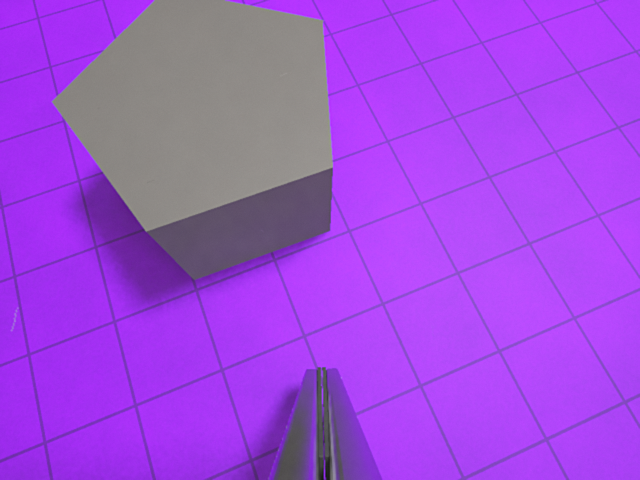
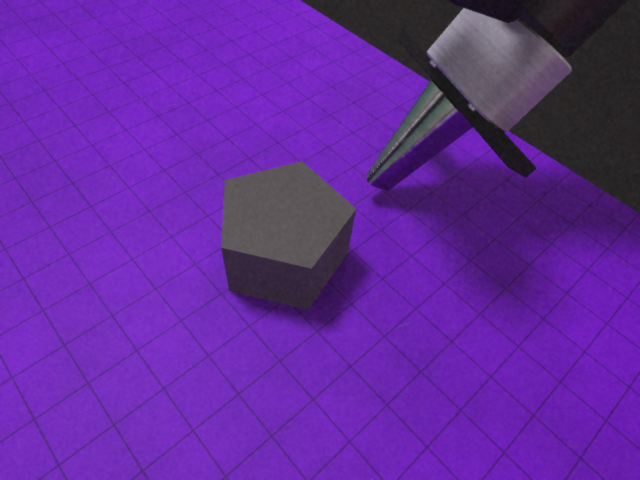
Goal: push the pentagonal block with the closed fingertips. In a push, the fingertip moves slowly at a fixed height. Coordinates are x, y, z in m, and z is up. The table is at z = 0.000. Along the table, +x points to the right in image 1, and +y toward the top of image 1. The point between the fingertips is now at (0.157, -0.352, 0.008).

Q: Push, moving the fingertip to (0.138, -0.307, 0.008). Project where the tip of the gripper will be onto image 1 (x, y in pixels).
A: (246, 206)

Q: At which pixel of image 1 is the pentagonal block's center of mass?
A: (221, 139)

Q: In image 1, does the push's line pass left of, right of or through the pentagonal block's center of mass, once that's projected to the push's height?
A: Through it

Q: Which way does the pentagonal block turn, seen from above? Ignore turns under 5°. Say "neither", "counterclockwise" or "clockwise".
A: neither
